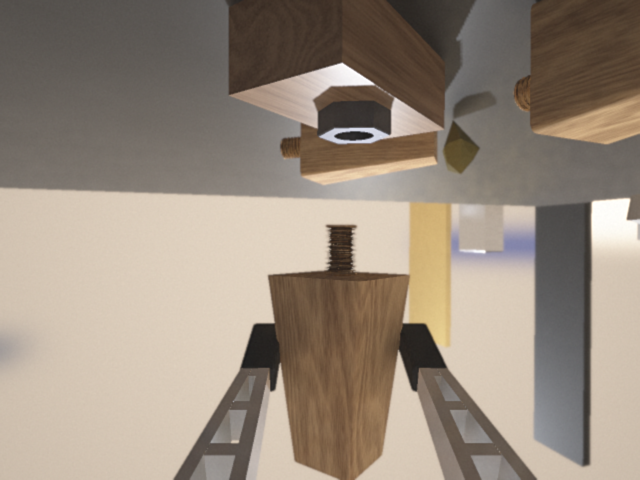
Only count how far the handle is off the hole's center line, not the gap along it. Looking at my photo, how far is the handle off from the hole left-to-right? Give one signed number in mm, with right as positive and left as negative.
-3.6 mm

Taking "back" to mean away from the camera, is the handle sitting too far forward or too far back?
too far back
